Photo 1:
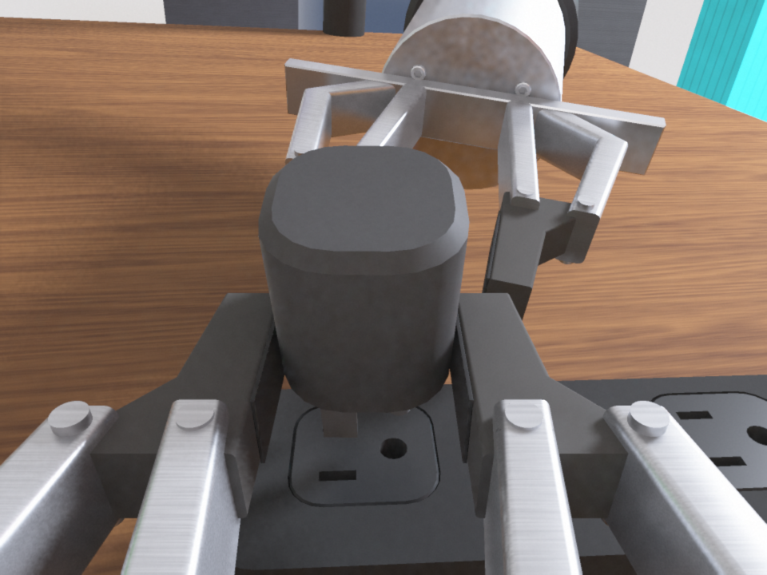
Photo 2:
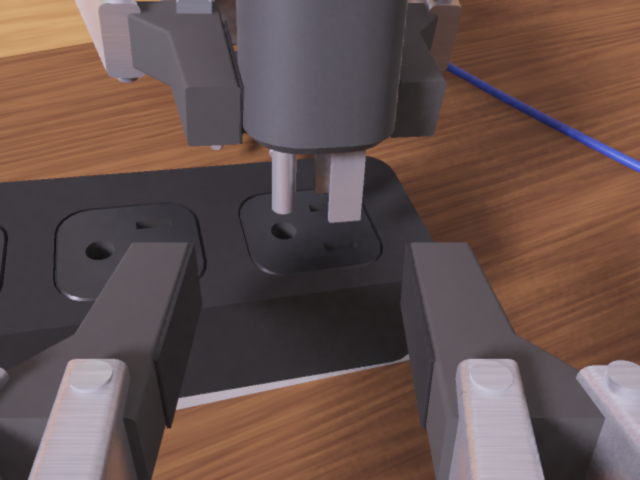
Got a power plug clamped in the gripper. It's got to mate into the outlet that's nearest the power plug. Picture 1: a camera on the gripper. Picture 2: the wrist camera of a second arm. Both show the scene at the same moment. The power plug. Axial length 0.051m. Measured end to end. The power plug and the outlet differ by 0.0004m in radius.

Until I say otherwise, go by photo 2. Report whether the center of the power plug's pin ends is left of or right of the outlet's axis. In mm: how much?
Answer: Left, 0.1 mm

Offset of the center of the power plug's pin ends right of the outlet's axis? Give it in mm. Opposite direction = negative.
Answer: -0.1

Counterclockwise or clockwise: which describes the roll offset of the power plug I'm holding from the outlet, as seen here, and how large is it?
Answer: Clockwise, 3°.

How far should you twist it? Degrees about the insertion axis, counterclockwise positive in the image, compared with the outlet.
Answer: +3

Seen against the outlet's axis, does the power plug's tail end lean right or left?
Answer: Left

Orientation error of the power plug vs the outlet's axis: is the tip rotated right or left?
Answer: Right

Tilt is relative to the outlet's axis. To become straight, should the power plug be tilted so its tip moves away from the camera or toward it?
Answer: It should be tilted so its tip moves away from the camera.

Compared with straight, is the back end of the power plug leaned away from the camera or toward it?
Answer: Away from the camera

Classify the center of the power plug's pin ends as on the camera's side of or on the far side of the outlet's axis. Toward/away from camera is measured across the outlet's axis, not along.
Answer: Camera's side

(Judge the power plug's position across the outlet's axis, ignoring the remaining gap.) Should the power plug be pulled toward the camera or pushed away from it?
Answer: pushed

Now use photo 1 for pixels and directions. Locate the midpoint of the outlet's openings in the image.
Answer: (364, 449)

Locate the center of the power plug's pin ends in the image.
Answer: (369, 406)

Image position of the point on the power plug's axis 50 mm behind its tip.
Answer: (364, 197)

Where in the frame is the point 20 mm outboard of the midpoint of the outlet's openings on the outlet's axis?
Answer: (361, 372)

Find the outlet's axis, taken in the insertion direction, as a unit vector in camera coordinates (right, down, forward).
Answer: [0.00, 0.84, 0.54]

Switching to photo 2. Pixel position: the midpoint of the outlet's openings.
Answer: (309, 227)

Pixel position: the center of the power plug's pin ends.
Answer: (311, 208)

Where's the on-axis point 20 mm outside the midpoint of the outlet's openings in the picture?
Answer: (318, 152)

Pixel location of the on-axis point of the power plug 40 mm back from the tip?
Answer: (319, 4)

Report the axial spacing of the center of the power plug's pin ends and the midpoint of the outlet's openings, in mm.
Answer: 8.5 mm

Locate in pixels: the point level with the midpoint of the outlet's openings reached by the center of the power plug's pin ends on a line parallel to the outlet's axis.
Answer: (308, 238)

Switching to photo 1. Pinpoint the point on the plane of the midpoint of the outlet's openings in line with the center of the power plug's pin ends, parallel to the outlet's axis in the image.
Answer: (369, 437)

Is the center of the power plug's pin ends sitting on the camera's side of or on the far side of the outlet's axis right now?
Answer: Far side

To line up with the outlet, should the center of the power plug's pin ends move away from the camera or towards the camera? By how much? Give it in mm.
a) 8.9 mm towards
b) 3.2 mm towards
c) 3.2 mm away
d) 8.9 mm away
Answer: b

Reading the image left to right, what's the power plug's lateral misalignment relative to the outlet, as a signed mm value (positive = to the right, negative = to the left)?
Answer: +1.2 mm

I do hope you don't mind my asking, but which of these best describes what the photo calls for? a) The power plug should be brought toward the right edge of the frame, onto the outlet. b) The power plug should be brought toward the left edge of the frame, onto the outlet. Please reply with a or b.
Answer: b
